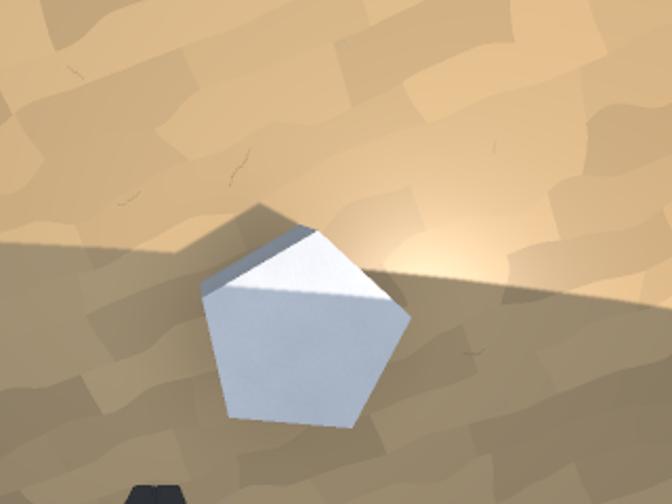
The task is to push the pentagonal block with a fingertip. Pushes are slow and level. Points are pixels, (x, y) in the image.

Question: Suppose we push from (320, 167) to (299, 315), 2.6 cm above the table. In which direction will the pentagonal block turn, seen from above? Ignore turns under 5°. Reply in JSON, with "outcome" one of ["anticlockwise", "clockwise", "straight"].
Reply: {"outcome": "straight"}
